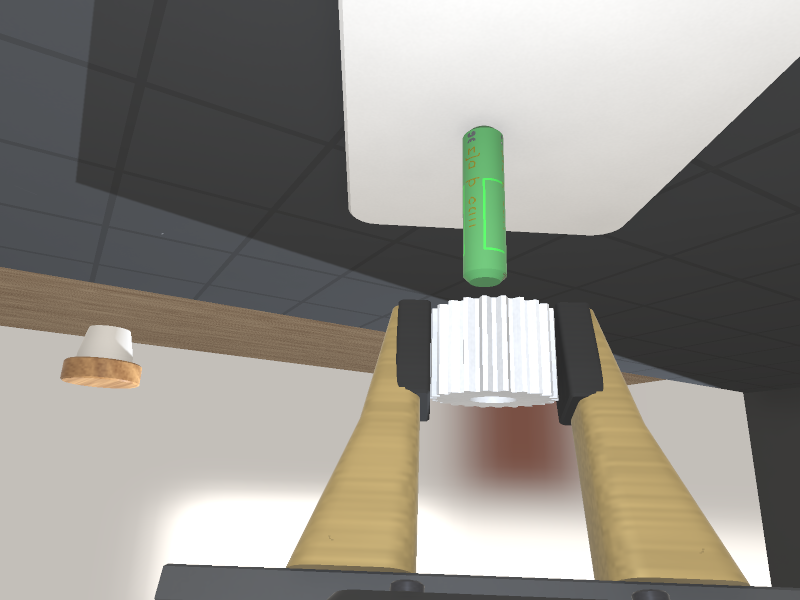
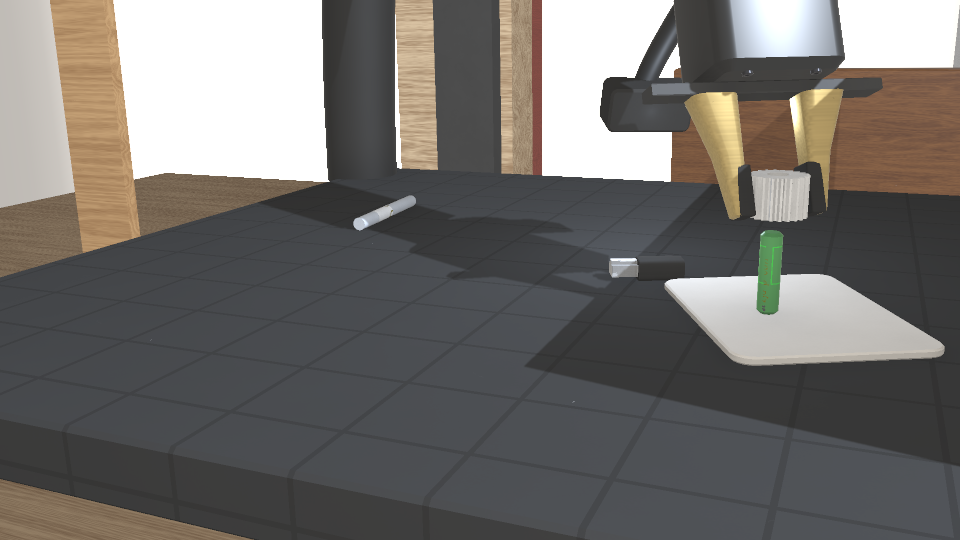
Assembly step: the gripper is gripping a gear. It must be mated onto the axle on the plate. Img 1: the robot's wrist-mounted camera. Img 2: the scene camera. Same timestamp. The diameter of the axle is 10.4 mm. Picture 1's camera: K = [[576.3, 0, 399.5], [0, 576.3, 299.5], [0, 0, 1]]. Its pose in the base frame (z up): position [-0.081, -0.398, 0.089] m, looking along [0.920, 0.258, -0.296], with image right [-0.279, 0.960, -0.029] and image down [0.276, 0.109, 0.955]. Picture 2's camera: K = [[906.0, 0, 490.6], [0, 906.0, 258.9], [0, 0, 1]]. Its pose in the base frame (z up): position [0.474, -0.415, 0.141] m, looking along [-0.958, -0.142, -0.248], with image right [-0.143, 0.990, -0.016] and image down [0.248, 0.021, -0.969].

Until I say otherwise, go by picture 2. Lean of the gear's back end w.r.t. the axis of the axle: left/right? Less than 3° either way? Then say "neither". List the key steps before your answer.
Leading end at (775, 215)
10 mm back along its center line: (777, 195)
If it were straight, that would be at (777, 195)
The difference has a component of 0.0 px right
At about 2.22 px/mm, that's 0.0 / 2.22 = 0.0 mm
Its back end leans asin(0.0 / 10) = 0° that way
Final answer: neither

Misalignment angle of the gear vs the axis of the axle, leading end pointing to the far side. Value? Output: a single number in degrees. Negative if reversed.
0
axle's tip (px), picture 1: (485, 282)
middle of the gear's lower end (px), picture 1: (491, 313)
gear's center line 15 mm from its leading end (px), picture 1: (492, 378)
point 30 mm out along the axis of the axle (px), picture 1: (487, 410)
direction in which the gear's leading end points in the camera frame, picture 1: [0.03, -0.95, 0.30]
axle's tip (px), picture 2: (772, 231)
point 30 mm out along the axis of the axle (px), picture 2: (776, 169)
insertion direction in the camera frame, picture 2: [0.02, 0.97, 0.25]
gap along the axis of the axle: 7.7 mm
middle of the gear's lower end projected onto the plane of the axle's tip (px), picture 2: (774, 231)
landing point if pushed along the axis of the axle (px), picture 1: (490, 282)
